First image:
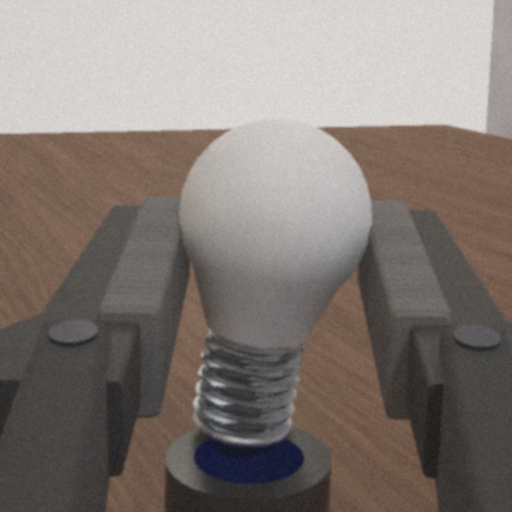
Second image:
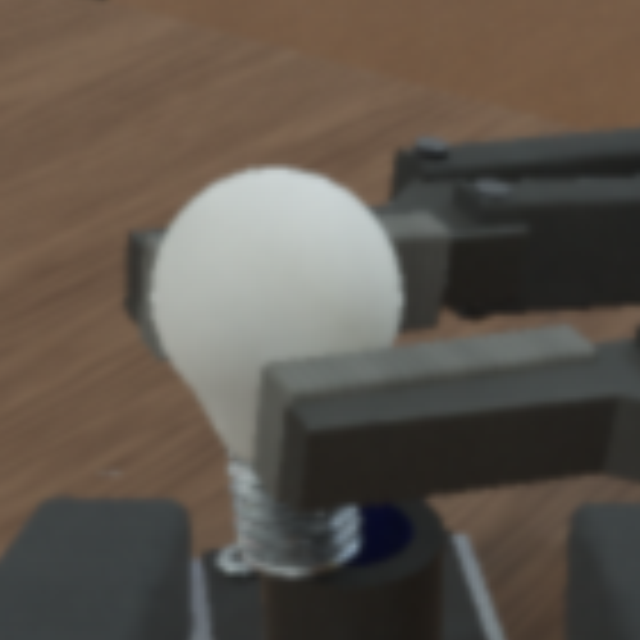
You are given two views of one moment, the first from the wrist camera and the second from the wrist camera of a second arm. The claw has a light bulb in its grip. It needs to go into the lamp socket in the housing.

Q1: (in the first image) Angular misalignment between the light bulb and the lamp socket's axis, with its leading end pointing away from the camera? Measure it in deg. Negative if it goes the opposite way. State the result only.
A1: 0

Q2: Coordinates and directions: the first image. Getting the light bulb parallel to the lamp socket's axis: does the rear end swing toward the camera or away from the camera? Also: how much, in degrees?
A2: 0°

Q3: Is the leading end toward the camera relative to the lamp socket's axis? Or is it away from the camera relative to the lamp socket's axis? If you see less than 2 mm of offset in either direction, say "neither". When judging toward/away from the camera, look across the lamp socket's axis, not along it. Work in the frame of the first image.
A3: away

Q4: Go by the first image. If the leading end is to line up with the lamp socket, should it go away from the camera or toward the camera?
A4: toward

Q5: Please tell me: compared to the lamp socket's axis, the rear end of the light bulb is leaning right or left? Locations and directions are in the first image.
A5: right

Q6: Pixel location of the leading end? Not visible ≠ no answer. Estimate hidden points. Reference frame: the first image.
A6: [240, 425]

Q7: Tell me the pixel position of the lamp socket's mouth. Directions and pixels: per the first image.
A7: [249, 456]

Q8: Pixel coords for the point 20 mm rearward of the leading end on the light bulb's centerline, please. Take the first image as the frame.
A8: [264, 285]

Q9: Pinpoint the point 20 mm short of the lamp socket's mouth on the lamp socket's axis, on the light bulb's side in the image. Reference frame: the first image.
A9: [255, 307]

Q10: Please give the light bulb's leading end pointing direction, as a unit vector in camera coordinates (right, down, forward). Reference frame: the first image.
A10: [-0.17, 0.98, 0.10]

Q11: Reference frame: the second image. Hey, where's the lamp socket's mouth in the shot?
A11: [351, 530]

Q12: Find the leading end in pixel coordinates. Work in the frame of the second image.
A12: [299, 547]

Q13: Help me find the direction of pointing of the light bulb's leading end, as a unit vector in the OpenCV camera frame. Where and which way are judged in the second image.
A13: [0.04, 0.87, 0.49]

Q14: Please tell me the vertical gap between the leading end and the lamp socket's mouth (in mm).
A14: 1

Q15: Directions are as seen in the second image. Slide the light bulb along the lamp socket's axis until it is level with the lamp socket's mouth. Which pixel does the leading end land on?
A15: [299, 554]

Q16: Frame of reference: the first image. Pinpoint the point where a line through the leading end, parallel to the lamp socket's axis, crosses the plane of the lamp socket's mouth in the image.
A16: [240, 431]

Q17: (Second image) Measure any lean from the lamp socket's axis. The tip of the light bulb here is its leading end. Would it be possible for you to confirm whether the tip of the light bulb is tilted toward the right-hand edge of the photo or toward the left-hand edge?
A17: It is tilted toward the right-hand edge.
